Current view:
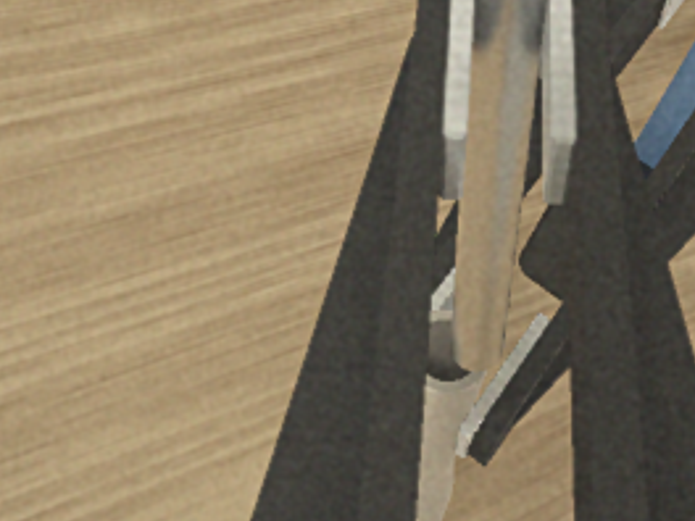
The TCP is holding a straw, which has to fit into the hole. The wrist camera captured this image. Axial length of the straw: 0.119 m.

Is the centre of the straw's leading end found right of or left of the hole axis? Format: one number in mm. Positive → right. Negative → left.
4.1
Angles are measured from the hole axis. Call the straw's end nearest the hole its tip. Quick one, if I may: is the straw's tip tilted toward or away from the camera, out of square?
Away
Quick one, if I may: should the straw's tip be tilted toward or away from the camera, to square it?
Toward
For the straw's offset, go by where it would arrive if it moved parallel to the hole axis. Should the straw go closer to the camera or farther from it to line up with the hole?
Farther
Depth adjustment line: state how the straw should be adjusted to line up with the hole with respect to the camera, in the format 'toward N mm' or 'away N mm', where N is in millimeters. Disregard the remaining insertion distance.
away 0.9 mm
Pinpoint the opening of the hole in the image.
(446,350)
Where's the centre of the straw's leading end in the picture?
(476,345)
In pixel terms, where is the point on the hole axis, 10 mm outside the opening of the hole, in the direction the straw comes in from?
(457,315)
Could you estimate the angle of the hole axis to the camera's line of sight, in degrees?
30 degrees
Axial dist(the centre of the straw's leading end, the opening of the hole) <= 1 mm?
No
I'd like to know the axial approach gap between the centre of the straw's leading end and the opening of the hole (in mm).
5.7 mm
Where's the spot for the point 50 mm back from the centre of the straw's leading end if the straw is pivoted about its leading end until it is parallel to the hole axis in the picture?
(550,135)
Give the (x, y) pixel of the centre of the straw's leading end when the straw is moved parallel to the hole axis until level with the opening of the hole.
(470,364)
